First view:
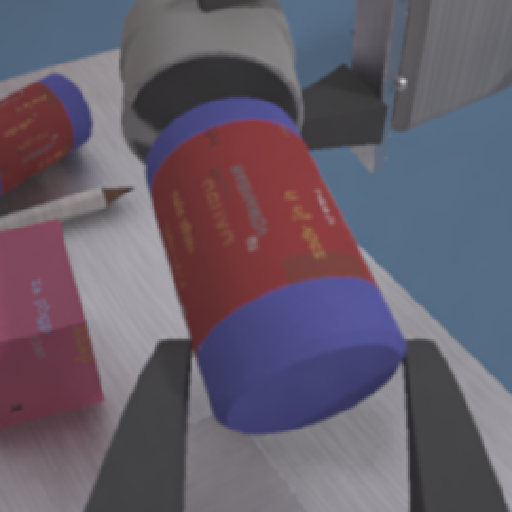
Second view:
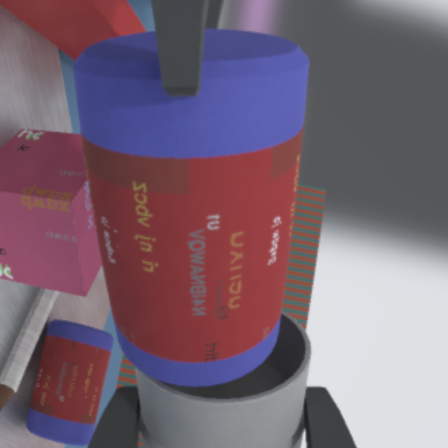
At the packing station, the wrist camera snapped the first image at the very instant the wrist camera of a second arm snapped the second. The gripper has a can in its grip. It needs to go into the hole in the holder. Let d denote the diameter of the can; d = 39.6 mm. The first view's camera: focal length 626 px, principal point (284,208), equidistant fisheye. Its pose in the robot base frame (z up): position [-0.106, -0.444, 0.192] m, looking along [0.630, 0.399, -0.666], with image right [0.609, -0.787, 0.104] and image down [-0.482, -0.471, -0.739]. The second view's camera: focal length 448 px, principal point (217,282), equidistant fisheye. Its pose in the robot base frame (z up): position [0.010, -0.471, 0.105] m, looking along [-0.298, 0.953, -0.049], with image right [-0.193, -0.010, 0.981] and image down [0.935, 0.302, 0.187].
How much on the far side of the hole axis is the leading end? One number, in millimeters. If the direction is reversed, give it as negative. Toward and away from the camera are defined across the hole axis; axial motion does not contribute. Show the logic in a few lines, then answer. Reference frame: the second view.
The second view: leading end at (197,327), hole at (222,341)
The first view: leading end at (221,155), hole at (213,124)
Let g be the gap along the axis, d the offset away from the second view's camera, and s the offset to the right in the second view
s ≈ -6.1 mm
In the second view it looks 3.4 mm out along the axis: 0.8 g + 0.59 d + 0.02 s = 3.4
In the first view it looks 1.2 mm across the axis (right is positive): -1.0 d - 0.04 s = 1.2
Solving: g = 5.1 mm, d = -1.0 mm
Answer: -1.0

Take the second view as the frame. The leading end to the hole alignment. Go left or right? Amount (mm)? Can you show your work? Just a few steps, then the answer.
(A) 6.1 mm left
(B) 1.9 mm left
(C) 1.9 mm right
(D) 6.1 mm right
Leading end at (197,327), hole at (222,341)
Gap along the axis ≈ 5.0 mm
Pushed straight in, it lands at (198,343)
Its miss has a component of 24.2 px left
Scale that way ≈ 3.95 px/mm
Offset = 24.2 / 3.95 = 6.1 mm
Answer: D

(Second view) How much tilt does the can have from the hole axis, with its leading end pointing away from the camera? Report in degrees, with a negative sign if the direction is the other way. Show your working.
If it were straight, the can would be seen about 55° from end-on
It's seen about 45° from end-on
Its back end leans 55 - 45 = 10° closer to the camera, so its leading end points farther from the camera
Answer: 10
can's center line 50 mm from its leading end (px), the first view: (287,323)
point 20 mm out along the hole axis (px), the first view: (219,184)
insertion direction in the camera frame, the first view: [-0.15, -0.77, 0.62]
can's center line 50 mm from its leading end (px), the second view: (192,130)
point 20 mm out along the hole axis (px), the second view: (222,271)
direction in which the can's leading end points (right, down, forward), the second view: [-0.01, 0.77, 0.64]
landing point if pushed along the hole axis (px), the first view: (219,141)
